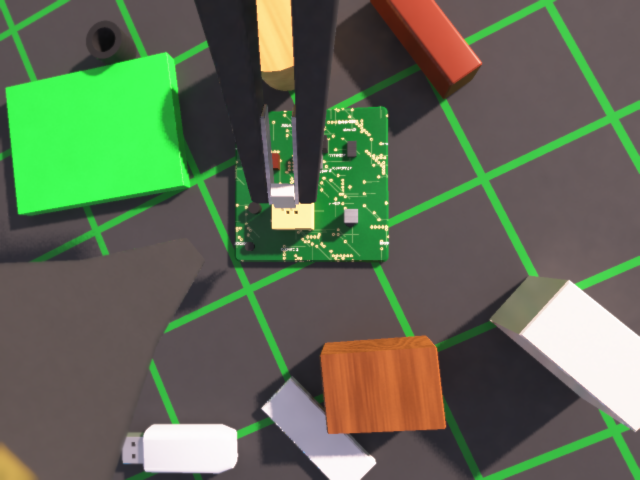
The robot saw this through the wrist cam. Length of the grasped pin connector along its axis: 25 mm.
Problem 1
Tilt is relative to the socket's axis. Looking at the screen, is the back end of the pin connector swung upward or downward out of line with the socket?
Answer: upward
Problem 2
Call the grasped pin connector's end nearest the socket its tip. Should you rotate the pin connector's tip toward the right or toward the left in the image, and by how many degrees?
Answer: Toward the right, 6°
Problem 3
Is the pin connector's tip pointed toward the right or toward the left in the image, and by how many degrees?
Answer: Toward the left, 6°
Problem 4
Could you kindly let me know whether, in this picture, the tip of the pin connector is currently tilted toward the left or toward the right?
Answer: The tip is tilted toward the left.
